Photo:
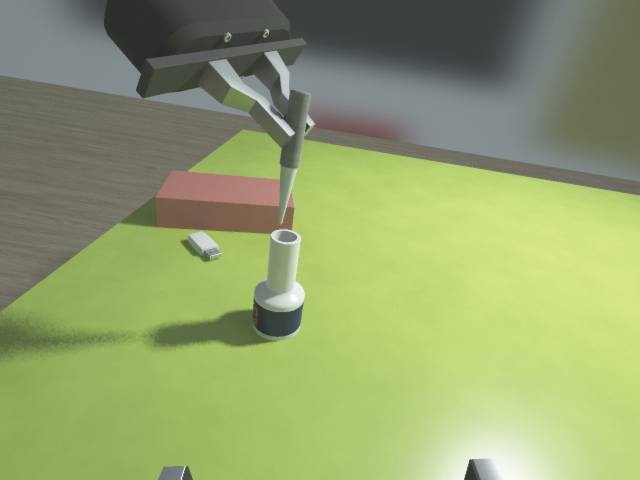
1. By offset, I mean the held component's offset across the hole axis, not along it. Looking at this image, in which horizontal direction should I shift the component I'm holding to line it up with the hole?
To the right.
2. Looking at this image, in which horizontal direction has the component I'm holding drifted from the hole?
To the left.
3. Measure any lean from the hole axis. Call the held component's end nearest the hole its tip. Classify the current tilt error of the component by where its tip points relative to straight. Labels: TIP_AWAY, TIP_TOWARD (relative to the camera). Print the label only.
TIP_TOWARD
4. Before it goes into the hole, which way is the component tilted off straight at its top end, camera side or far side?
Far side
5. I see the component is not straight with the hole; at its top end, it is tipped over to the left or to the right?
It is tipped to the right.
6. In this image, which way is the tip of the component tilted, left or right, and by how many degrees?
Left, 3 degrees
